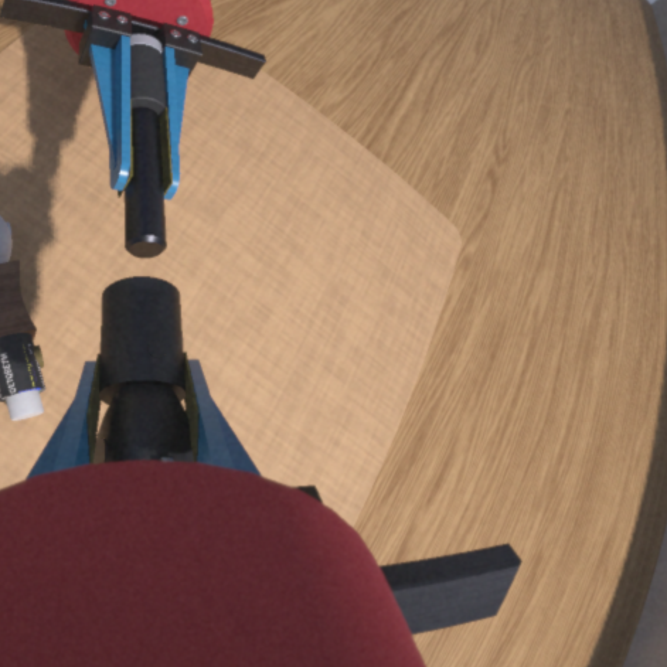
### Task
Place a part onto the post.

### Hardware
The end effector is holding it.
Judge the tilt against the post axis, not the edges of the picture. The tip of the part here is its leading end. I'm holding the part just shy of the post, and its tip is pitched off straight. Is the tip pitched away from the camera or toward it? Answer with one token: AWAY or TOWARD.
AWAY
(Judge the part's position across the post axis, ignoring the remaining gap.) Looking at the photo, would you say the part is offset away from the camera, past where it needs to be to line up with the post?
No
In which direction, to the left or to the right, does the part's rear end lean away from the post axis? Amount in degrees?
0°
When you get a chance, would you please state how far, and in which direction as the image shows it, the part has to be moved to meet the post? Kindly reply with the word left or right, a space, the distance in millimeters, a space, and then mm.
right 2.1 mm
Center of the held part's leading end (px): x=141, y=296
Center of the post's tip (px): x=146, y=250
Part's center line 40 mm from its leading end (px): x=142, y=421
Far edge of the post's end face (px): x=146, y=258
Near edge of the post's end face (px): x=145, y=241
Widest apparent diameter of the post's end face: 34 px
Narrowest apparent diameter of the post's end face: 17 px
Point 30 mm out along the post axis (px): x=148, y=333
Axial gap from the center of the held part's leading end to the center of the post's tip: 20.5 mm
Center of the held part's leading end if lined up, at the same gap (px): x=147, y=305
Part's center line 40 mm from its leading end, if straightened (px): x=144, y=424
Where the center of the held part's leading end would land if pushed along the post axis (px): x=139, y=240
